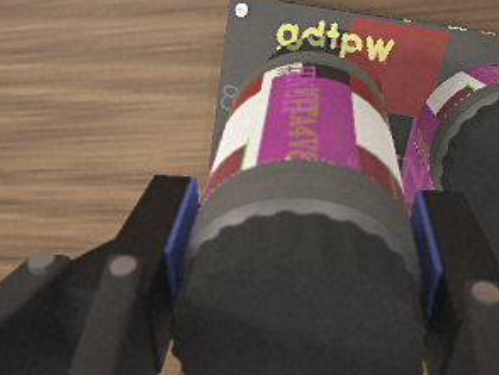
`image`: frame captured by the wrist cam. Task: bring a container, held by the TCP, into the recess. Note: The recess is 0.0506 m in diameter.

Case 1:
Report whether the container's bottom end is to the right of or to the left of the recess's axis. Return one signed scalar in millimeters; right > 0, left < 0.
0
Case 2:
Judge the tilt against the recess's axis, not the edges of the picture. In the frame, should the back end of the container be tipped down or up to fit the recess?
up
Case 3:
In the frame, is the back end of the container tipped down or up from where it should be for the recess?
down
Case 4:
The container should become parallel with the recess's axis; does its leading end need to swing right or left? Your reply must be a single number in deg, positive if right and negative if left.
4
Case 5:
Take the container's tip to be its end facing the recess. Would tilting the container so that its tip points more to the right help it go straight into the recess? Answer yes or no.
yes
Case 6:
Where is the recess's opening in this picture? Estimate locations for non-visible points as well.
(316, 103)
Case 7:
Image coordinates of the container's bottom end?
(307, 122)
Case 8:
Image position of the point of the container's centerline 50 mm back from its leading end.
(302, 221)
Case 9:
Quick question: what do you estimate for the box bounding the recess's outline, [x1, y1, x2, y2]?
[252, 36, 383, 165]
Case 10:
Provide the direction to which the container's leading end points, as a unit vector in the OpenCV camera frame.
[0.11, -0.55, 0.83]
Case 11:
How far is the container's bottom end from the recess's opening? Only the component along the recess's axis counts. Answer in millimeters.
Hard to tell when looking along the axis: probably 23 to 45 mm. A side view would settle it.
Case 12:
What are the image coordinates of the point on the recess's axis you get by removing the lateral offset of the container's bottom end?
(308, 122)
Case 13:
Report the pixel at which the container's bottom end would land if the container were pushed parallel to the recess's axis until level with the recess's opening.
(315, 102)
